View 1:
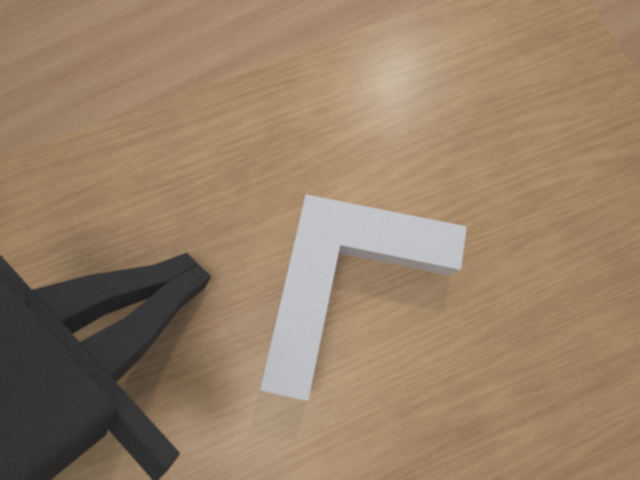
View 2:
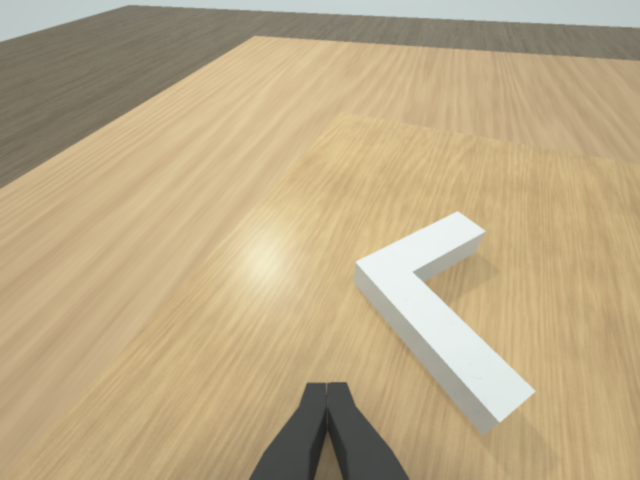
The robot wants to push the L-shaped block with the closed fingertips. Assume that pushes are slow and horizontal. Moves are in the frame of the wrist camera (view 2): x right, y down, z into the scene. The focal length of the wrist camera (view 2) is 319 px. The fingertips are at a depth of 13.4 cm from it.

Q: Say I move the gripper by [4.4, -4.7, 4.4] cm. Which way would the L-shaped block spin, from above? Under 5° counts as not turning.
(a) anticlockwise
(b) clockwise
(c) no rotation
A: b

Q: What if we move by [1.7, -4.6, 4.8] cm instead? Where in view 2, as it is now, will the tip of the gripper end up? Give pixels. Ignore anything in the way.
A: [354, 273]
